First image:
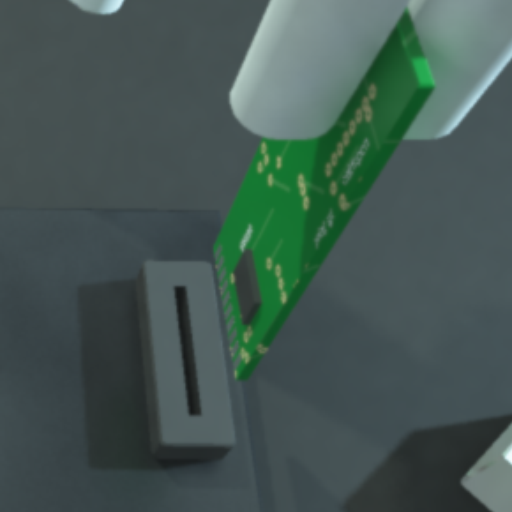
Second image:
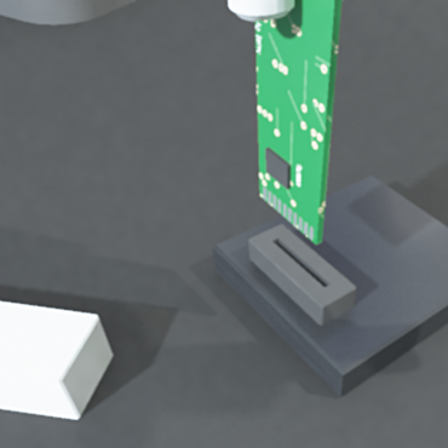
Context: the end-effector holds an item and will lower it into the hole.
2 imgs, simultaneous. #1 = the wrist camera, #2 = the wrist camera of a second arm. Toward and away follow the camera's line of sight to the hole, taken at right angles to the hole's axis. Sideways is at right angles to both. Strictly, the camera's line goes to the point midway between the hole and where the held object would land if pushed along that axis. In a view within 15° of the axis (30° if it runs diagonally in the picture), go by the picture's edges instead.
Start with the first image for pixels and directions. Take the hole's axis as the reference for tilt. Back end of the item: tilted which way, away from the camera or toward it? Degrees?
Away from the camera, 2°
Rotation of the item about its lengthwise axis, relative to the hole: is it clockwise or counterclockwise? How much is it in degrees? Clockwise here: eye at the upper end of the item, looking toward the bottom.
Counterclockwise, 1°
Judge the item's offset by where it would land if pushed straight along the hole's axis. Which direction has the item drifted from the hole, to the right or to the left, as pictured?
It has drifted to the right.
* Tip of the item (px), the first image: x=229, y=312
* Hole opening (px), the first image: x=187, y=348
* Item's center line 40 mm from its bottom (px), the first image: x=314, y=151
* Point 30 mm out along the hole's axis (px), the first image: x=234, y=262
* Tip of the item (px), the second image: x=289, y=218
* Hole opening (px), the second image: x=300, y=261
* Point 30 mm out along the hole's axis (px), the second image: x=301, y=162
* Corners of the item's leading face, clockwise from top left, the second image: x=260, y=196, x=265, y=193, x=321, y=242, x=316, y=245
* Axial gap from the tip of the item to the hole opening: 15 mm
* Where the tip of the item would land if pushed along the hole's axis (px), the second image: x=290, y=265
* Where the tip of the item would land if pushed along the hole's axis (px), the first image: x=205, y=351
